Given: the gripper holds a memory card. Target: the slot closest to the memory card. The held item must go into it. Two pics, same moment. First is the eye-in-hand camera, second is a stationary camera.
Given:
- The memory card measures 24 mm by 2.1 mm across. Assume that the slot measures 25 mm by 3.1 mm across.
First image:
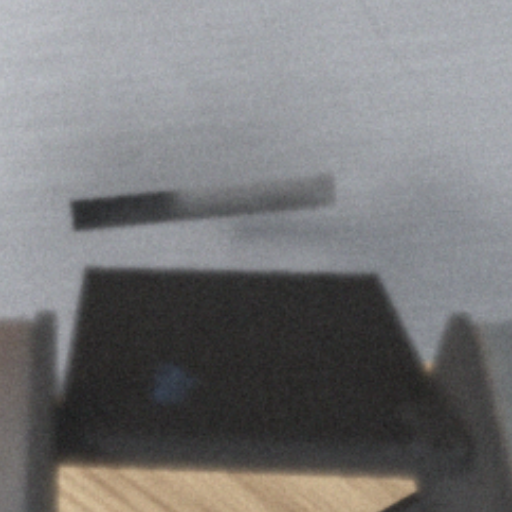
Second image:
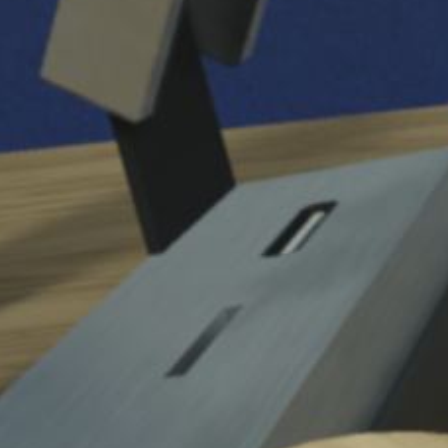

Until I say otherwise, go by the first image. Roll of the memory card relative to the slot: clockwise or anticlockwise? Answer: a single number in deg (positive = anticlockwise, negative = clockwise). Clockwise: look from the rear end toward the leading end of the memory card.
-6
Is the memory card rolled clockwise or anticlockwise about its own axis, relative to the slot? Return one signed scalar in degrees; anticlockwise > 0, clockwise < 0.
-6
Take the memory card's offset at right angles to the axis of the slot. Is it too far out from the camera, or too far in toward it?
Too far out from the camera, 2.7 mm.
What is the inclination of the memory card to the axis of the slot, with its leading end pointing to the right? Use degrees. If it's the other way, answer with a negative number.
3
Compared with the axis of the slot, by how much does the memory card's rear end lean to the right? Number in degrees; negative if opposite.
-3
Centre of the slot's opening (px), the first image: (202, 203)
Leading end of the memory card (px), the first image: (229, 281)
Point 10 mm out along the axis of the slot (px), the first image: (211, 232)
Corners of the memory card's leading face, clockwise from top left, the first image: (84, 266), (377, 272), (375, 296), (84, 289)
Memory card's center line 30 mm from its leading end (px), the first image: (254, 443)
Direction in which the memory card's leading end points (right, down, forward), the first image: [0.09, -0.26, 0.96]
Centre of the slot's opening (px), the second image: (205, 339)
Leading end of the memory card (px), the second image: (194, 220)
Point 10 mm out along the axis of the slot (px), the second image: (186, 267)
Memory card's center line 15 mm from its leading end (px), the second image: (164, 112)
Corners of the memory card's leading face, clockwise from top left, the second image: (148, 256), (223, 188), (237, 186), (162, 254)
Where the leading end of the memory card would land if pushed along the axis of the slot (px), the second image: (224, 334)
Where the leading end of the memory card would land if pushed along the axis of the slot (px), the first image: (212, 228)
